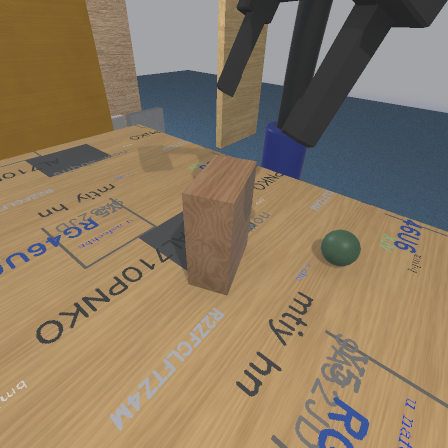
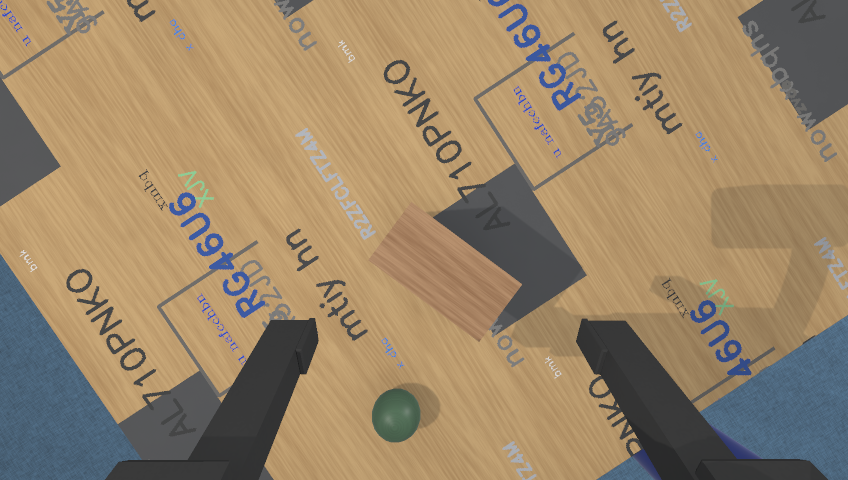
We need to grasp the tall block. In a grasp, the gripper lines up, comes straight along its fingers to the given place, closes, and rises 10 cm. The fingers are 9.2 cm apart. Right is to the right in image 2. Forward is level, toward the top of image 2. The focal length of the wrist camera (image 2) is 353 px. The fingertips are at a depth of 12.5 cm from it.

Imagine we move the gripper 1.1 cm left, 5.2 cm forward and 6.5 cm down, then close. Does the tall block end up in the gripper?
No
